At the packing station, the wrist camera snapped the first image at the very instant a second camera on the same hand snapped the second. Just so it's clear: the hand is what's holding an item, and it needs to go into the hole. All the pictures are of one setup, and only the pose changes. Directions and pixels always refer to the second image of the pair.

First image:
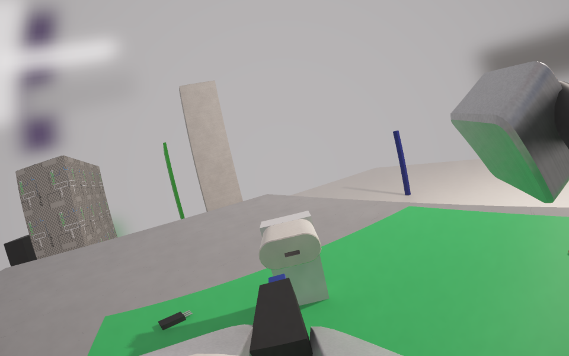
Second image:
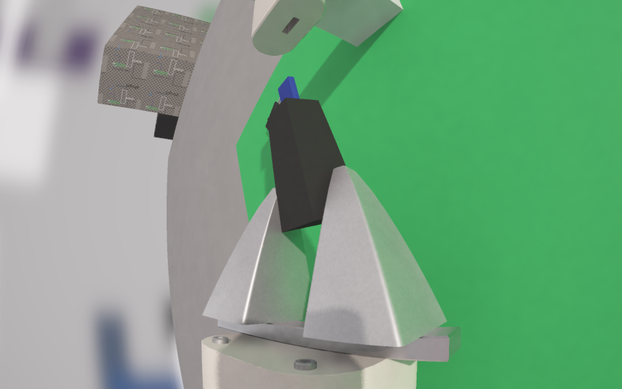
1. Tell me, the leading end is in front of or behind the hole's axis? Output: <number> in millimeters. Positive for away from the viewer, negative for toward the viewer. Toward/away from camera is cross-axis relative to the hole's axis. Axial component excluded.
10.1
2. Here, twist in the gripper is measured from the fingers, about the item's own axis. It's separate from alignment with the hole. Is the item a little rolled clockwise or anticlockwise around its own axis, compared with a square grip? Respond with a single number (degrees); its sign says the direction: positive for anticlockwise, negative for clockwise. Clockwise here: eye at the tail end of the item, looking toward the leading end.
17
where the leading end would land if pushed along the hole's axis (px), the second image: (284, 43)

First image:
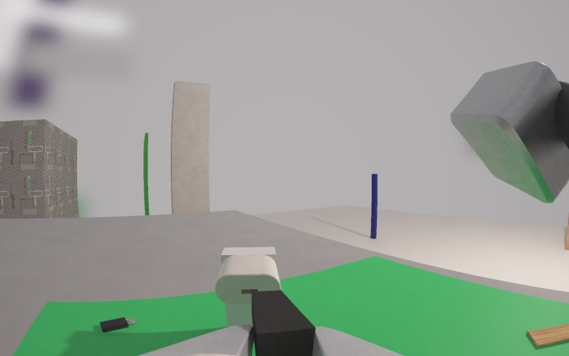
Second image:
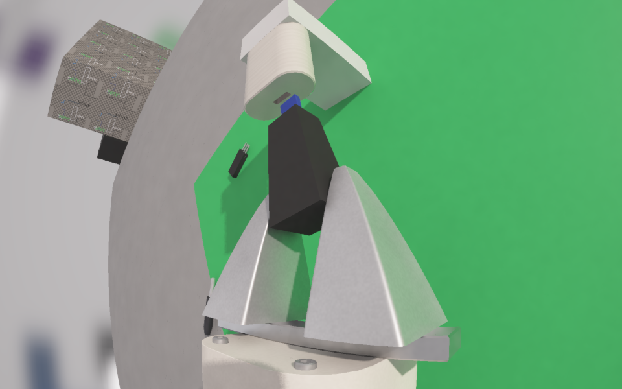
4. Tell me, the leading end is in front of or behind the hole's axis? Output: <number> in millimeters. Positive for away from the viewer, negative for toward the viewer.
-7.1
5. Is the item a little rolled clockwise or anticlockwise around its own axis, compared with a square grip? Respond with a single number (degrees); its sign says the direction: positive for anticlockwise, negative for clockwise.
0
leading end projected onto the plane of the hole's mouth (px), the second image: (288, 87)

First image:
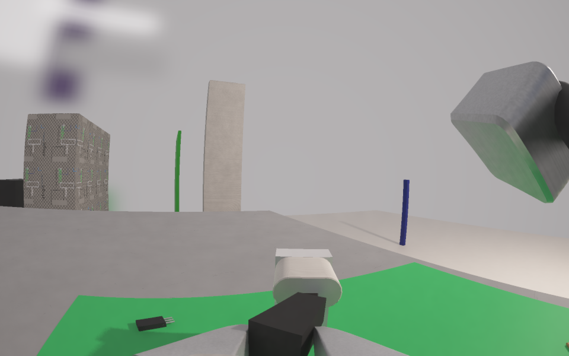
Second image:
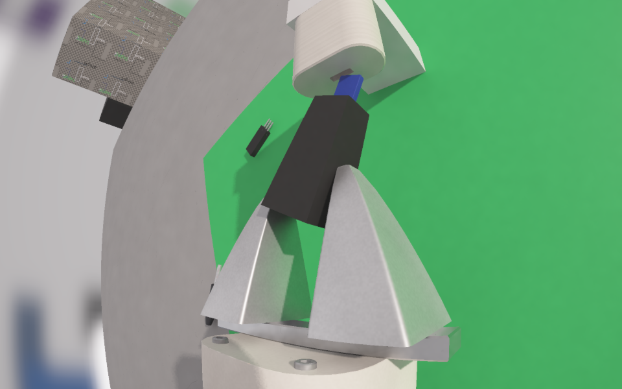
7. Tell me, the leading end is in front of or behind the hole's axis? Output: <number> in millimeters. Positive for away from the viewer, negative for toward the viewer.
-2.0
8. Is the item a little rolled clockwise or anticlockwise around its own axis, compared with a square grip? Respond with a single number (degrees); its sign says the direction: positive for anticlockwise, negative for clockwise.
-2
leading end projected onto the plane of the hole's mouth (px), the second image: (351, 70)

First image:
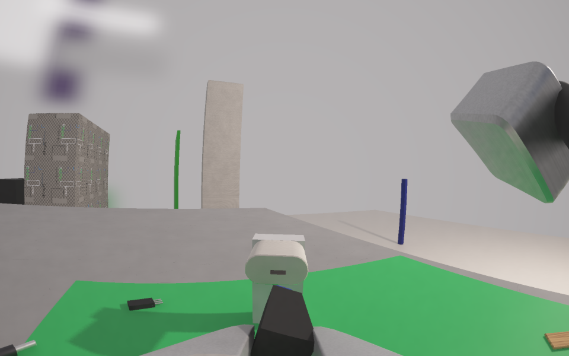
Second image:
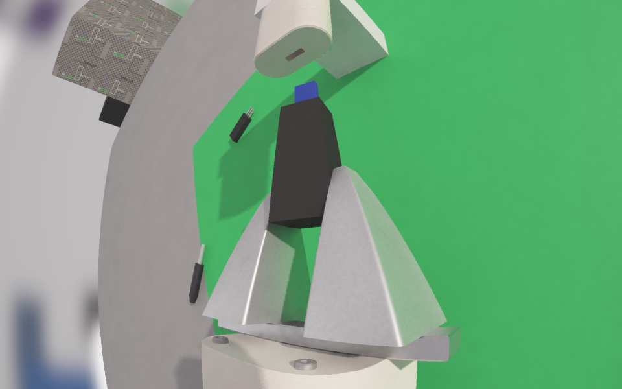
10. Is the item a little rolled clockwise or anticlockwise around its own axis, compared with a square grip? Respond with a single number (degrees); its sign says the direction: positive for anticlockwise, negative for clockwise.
-17
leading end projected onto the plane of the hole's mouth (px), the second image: (306, 54)

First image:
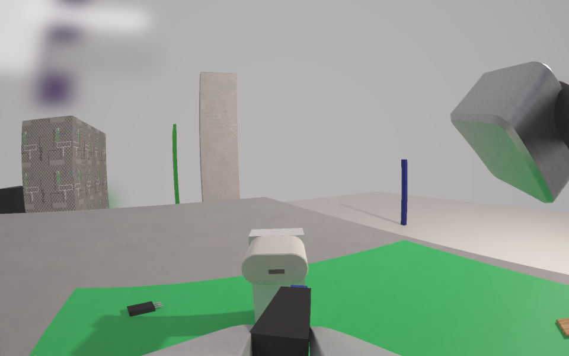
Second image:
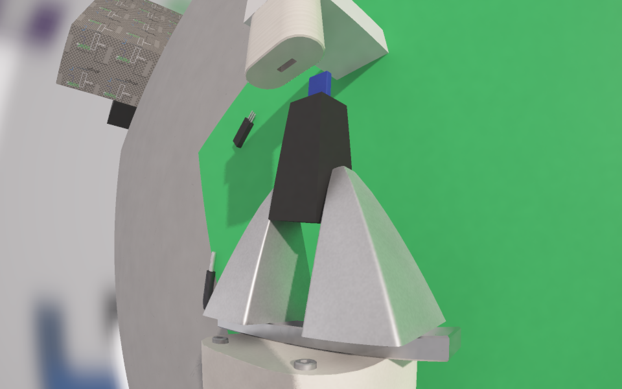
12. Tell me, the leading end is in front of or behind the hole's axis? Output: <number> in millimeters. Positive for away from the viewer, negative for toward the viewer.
-4.7
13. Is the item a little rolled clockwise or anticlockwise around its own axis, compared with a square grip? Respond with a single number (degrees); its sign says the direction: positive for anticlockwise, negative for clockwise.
3
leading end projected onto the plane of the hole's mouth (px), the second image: (318, 56)

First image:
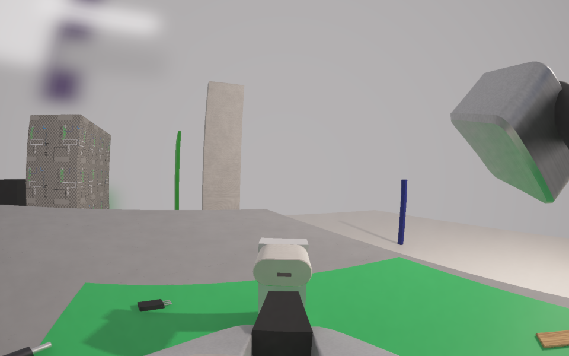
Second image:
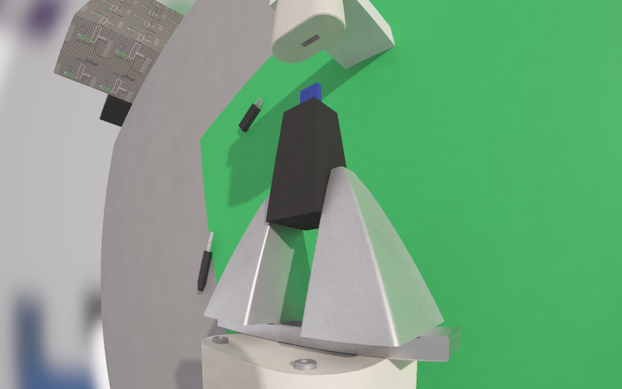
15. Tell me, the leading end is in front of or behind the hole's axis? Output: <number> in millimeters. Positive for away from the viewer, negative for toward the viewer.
0.0
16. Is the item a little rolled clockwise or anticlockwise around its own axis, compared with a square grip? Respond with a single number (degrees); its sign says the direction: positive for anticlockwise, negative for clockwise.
0
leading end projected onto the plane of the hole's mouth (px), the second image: (310, 41)
